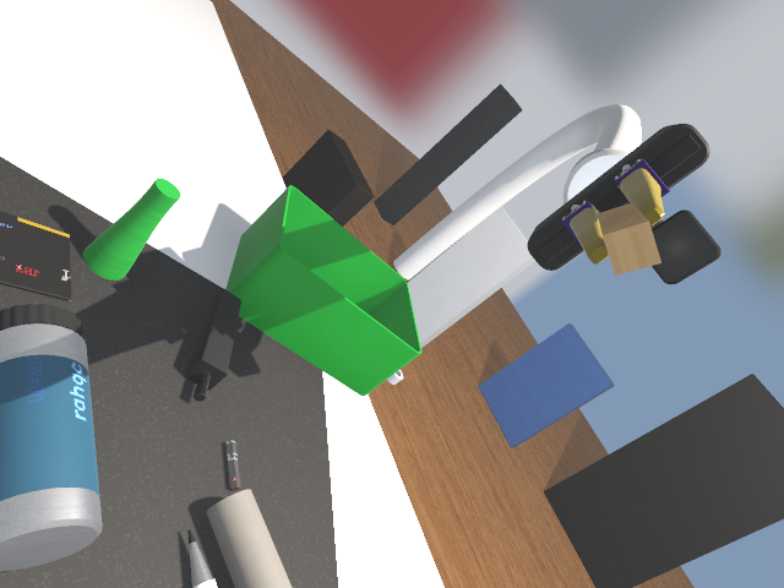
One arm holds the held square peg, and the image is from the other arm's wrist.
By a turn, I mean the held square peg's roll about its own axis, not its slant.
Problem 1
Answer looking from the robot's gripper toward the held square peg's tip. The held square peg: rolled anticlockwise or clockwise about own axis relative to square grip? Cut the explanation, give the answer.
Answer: anticlockwise
